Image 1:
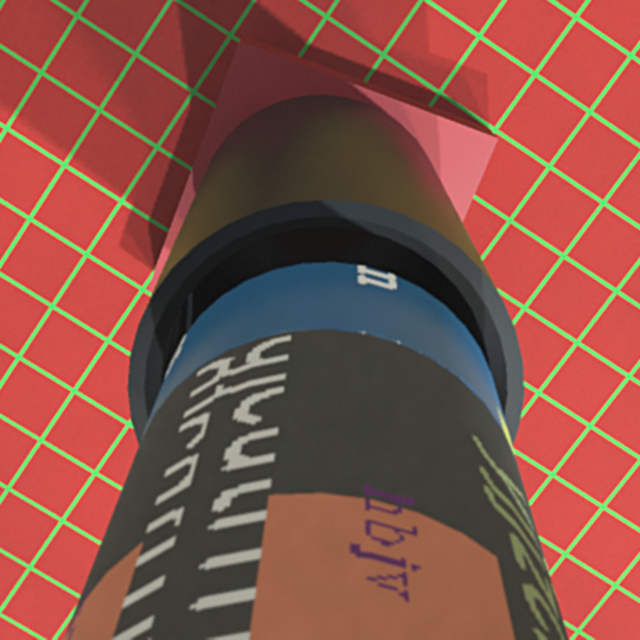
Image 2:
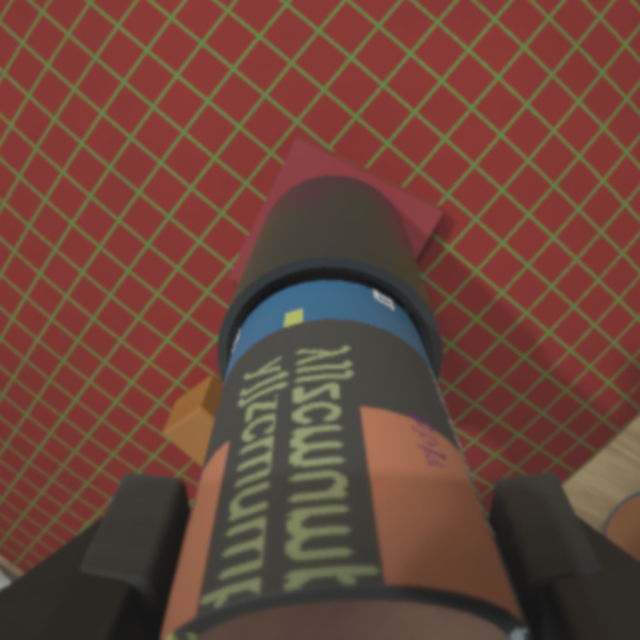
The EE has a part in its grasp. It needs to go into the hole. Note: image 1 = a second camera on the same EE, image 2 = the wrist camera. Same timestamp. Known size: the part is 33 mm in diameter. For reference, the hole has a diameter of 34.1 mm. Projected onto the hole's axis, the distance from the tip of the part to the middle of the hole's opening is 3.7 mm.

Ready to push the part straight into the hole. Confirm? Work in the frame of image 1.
No. Swing the part's tail end 2 degrees right, pivoting on its tip. Move the part 1.0 mm to the near side. Then push it straight in.
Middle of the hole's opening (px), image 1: (325, 391)
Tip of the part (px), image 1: (328, 418)
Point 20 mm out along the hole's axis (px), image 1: (329, 505)
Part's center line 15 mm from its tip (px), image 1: (324, 513)
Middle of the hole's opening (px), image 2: (329, 362)
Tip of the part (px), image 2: (328, 368)
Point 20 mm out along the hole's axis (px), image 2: (327, 430)
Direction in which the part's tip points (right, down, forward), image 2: [-0.04, -0.19, 0.98]
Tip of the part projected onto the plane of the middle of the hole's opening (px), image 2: (328, 357)
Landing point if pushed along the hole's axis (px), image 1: (328, 400)
